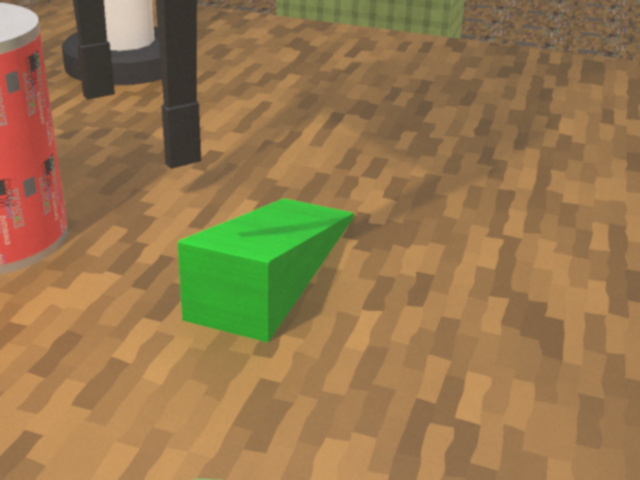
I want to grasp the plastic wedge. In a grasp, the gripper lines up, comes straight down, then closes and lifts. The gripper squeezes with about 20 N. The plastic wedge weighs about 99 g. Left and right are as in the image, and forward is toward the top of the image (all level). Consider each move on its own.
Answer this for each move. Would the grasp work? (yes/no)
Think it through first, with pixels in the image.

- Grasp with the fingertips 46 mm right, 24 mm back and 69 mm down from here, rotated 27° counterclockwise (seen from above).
Open fingertips: (172, 269) and (321, 319)
Their height above the table: 11 mm
Way in: clear.
The fingers overlap it by 28 mm from their tips.
Width at the pads: 42 mm
Once gripped, the pads press on it about 10° from head-on.
Weight: about 99 g
Center of mass: (263, 257), 27 mm horizontally from the middle of where it's gripped
The pads can hold that.
Answer: yes

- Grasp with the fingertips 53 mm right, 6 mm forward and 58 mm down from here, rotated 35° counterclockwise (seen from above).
Open fingertips: (188, 222) and (341, 256)
Their height above the table: 21 mm
Way in: clear.
The fingers overlap it by 7 mm from their tips.
Width at the pads: 40 mm
Once gripped, the pads press on it head-on.
Weight: about 99 g
Center of mass: (263, 257), 4 mm horizontally from the middle of where it's gripped
The pads can hold that.
Answer: yes

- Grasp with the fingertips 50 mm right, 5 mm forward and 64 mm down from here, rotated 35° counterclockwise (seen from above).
Open fingertips: (183, 235) and (335, 269)
Their height above the table: 15 mm
Way in: clear.
The fingers overlap it by 14 mm from their tips.
Width at the pads: 41 mm
Once gripped, the pads press on it head-on.
Weight: about 99 g
Center of mass: (263, 257), 2 mm horizontally from the middle of where it's gripped
The pads can hold that.
Answer: yes

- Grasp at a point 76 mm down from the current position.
Open fingertips: (116, 239) and (189, 316)
Their height above the table: 3 mm
Way in: a finger hits the plastic wedge at (186, 244).
Answer: no

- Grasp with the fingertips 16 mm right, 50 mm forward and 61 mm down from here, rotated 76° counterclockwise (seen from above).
Open fingertips: (119, 210) and (267, 188)
Their height above the table: 18 mm
Way in: clear.
Between the pads: nothing. They close 7 mm short of it.
Answer: no
